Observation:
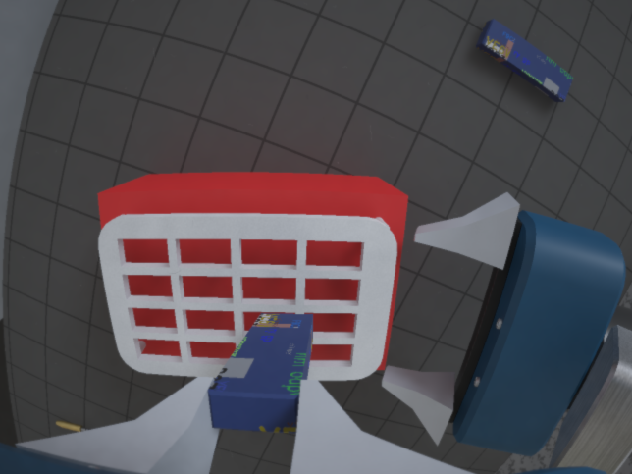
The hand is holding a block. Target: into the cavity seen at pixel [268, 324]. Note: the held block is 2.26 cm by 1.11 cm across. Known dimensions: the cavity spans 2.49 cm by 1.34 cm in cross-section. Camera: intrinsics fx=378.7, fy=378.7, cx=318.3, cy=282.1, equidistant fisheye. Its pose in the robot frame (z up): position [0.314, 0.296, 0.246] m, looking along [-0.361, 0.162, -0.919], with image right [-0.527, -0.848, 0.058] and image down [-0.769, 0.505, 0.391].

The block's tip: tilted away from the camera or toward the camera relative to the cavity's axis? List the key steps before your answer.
Tip at x=287, y=325
50 mm back along its center line: x=269, y=370
If it were straight, that would be at x=285, y=401
The difference has a component of 26.3 px toward the camera
At about 2.44 px/mm, that's 26.3 / 2.44 = 10.8 mm
Its tail end leans asin(10.8 / 50) = 12° that way, so its tip points away from the camera
Final answer: Away
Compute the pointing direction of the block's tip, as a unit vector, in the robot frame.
[-0.24, 0.05, -0.97]
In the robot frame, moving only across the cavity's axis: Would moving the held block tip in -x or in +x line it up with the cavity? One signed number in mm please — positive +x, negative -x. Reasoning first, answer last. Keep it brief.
Move right ≈ -8.4 mm, along [-0.62, -0.78, 0.00]
Move away from the camera ≈ 6.5 mm, along [-0.78, 0.62, 0.00]
x: -8.4 × -0.62 + 6.5 × -0.78 = 0.1 mm
Final answer: 0.1
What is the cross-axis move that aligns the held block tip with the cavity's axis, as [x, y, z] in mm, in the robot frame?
[0.1, 10.6, 0.0]
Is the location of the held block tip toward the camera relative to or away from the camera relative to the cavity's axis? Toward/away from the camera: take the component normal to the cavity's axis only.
Toward
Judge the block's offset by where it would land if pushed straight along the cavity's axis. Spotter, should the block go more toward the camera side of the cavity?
No
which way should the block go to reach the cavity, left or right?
left
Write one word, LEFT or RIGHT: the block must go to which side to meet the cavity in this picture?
LEFT
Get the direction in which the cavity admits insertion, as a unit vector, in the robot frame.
[0.00, 0.00, -1.00]
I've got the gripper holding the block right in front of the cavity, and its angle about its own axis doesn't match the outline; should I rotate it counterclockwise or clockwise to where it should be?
Rotate it 2° clockwise.
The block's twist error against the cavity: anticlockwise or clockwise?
The twist error is anticlockwise.
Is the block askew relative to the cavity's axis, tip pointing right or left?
Right
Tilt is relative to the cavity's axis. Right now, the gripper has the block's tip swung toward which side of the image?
Right
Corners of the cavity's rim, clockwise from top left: x=241, y=311, x=295, y=312, x=295, y=337, x=243, y=336
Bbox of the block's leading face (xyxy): [263, 314, 311, 335]
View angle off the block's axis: 18°
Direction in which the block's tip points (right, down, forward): [0.03, -0.17, 0.98]
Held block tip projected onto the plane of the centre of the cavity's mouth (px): x=287, y=313
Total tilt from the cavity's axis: 14°
